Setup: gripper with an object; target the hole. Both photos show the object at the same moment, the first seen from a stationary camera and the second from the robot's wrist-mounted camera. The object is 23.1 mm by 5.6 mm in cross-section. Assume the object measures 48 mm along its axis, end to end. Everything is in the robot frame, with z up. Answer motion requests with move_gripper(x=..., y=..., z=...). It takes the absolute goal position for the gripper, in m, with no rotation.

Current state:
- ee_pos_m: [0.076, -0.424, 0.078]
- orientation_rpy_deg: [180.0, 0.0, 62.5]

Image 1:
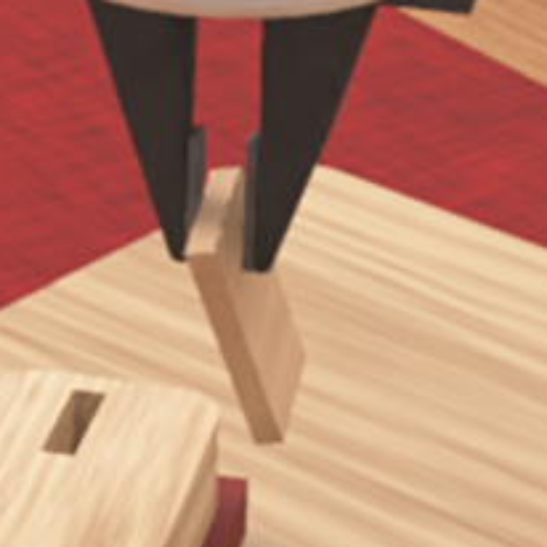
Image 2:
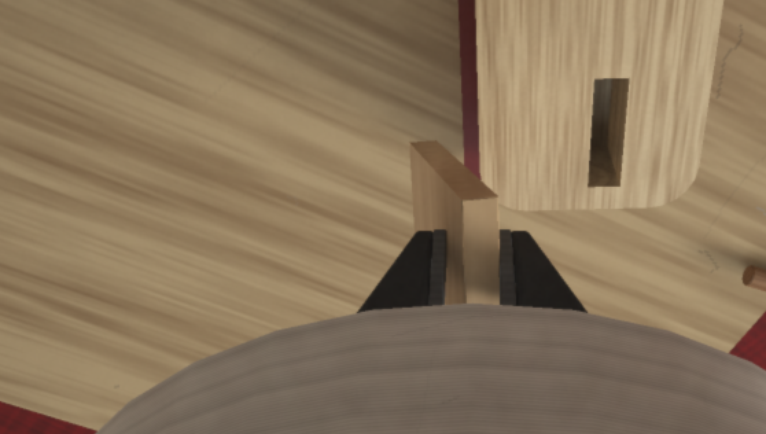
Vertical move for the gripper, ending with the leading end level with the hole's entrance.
move_gripper(x=0.076, y=-0.424, z=0.074)
